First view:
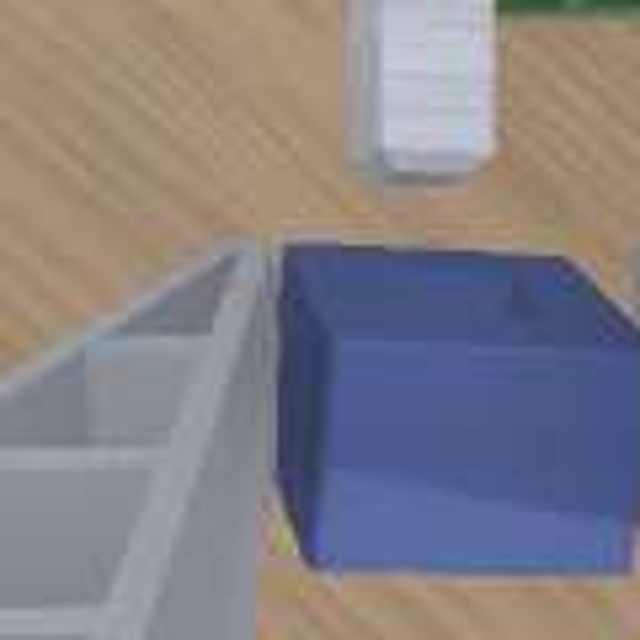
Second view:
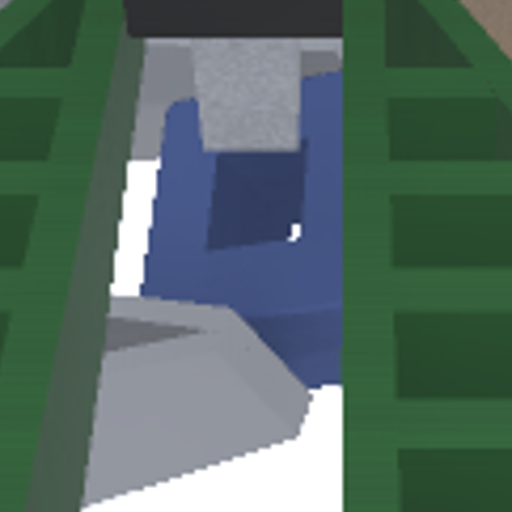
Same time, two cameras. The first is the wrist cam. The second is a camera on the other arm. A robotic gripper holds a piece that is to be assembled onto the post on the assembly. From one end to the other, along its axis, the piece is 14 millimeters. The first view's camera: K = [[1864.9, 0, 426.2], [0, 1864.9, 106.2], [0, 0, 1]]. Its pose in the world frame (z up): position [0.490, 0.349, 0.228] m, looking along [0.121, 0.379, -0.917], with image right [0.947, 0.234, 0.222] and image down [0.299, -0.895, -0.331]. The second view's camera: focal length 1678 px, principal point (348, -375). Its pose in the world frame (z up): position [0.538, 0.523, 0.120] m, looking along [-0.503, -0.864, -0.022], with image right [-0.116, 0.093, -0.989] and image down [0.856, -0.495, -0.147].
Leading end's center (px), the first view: (464, 293)
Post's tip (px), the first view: (420, 179)
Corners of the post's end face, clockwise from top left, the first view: (373, 184), (395, 170), (469, 174), (445, 187)
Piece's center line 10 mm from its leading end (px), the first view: (444, 443)
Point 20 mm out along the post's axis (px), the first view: (423, 505)
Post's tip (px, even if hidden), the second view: (253, 116)
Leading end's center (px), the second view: (257, 193)
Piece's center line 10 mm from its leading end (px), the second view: (311, 247)
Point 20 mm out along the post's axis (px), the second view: (262, 236)
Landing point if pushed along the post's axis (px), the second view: (254, 149)
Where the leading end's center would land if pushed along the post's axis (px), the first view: (462, 181)

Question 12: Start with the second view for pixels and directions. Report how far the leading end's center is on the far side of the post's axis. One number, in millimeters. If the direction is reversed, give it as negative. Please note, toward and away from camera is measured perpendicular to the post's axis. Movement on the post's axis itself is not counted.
-2.8

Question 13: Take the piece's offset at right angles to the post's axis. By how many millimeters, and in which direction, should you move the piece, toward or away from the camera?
2.8 mm away from the camera

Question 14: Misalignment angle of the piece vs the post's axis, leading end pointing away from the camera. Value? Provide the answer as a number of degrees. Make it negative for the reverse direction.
3.0

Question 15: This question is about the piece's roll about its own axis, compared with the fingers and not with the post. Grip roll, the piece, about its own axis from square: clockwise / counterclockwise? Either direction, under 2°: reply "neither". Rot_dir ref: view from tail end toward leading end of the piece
Clockwise

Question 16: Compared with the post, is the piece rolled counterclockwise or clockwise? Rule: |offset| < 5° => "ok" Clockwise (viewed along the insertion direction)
ok

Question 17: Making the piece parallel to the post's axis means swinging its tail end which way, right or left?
Left

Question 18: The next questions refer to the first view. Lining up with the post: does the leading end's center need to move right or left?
Left
